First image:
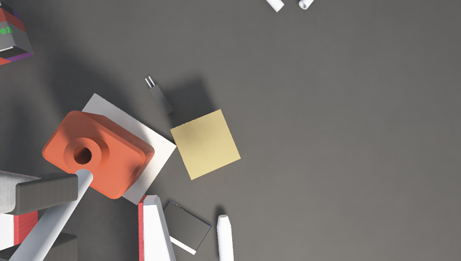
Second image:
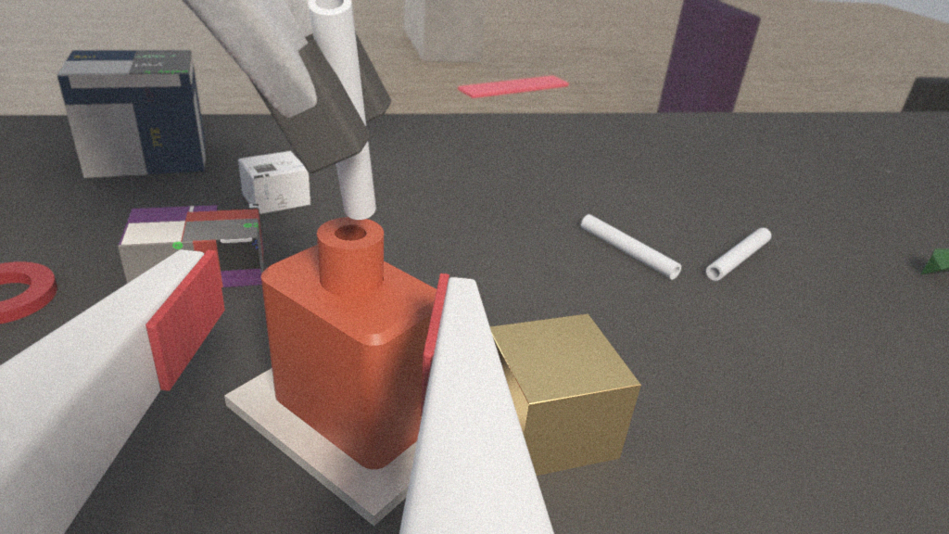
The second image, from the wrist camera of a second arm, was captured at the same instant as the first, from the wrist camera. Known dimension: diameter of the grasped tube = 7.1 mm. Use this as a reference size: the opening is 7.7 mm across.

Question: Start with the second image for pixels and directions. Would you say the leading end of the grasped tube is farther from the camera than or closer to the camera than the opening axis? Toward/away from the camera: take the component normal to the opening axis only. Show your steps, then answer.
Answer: The second image: leading end at [360, 208], opening at [350, 232]
The first image: leading end at [83, 176], opening at [82, 155]
Let g be the gap along the axis, d the offset away from the second image's camera, and s the offset to the right in the second image
s ≈ 2.3 mm
In the second image it looks 5.5 mm out along the axis: 0.87 g + 0.49 d = 5.5
In the first image it looks 8.5 mm across the axis (down is positive): -1.0 d - 0.01 s = 8.5
Solving: g = 11.1 mm, d = -8.5 mm
Answer: Closer

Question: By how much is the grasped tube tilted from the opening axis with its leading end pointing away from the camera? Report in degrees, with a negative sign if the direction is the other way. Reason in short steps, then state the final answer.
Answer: If it were straight, the grasped tube would be seen about 63° from end-on
It's seen about 43° from end-on
Its back end leans 63 - 43 = 20° closer to the camera, so its leading end points farther from the camera
Answer: 20

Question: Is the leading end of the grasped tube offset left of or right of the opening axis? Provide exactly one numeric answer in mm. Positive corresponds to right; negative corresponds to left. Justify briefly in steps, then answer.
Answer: Leading end at [360, 208], opening at [350, 232]
Gap along the axis ≈ 11.2 mm
Pushed straight in, it lands at [360, 250]
Its miss has a component of 9.8 px right
Scale that way ≈ 4.21 px/mm
Offset = 9.8 / 4.21 = 2.3 mm
Answer: 2.3
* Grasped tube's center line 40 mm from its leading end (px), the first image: [36, 246]
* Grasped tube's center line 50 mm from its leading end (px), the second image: [329, 3]
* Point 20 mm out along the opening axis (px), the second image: [348, 156]
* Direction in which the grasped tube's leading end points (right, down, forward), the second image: [-0.04, 0.60, 0.80]
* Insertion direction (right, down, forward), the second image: [-0.08, 0.83, 0.55]
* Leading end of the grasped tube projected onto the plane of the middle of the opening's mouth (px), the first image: [92, 172]

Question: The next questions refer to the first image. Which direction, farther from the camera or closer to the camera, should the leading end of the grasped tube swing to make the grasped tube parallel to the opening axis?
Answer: Farther
